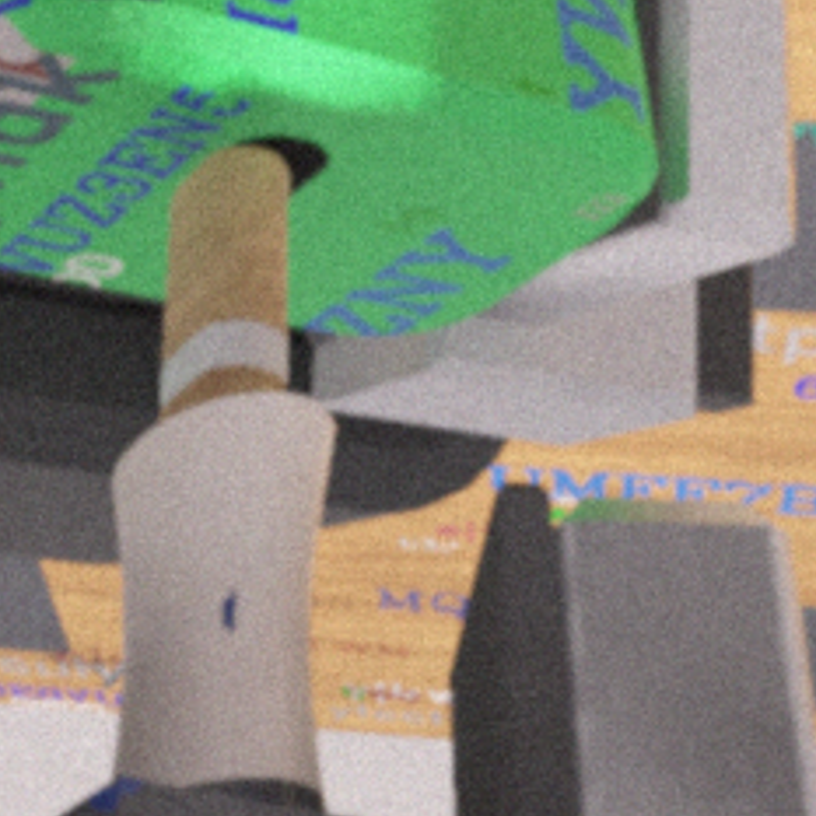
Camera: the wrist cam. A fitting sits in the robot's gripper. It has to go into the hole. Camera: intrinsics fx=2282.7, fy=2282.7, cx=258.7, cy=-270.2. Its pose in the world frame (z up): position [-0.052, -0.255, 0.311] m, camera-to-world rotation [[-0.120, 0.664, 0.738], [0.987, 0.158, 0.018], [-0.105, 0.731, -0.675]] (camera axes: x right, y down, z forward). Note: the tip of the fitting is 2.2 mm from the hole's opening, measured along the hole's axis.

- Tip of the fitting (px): x=229, y=183
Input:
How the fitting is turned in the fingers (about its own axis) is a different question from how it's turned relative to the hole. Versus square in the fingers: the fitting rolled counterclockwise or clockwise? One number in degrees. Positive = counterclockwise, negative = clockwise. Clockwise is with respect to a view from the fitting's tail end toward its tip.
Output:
-25.7
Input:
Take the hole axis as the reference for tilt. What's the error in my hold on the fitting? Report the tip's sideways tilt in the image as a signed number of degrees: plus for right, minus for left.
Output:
3.4°
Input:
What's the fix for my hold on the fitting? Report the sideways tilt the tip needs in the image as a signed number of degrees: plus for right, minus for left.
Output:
-3.4°
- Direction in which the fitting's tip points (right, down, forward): [0.02, -0.75, 0.66]
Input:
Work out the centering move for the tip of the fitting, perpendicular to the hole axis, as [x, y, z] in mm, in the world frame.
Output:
[3.6, 1.7, -0.5]
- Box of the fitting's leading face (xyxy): [171, 144, 288, 220]
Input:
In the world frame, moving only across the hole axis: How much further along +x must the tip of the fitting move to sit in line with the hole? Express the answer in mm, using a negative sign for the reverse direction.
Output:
3.6
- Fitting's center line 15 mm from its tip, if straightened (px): x=241, y=519
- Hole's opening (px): x=256, y=175
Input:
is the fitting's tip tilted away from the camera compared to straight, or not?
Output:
yes
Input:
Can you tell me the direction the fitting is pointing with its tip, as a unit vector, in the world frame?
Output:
[-0.01, -0.09, -1.00]
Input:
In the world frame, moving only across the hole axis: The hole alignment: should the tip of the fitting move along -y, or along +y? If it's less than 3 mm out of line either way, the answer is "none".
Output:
none
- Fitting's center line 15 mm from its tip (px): x=219, y=510
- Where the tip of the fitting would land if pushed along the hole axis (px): x=227, y=138
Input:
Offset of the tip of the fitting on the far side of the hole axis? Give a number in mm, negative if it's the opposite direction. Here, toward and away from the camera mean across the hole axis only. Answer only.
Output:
-3.8
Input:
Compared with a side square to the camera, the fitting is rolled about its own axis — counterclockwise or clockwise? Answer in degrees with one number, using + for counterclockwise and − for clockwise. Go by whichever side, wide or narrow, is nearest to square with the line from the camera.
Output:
-25.8
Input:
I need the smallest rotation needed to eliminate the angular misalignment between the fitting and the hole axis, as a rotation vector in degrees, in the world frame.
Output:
[-4, 3, 0]
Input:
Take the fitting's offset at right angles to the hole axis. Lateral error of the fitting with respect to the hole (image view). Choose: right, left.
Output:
Left
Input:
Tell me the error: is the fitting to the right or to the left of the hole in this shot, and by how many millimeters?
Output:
To the left, 1.3 millimeters
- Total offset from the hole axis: 4.0 mm
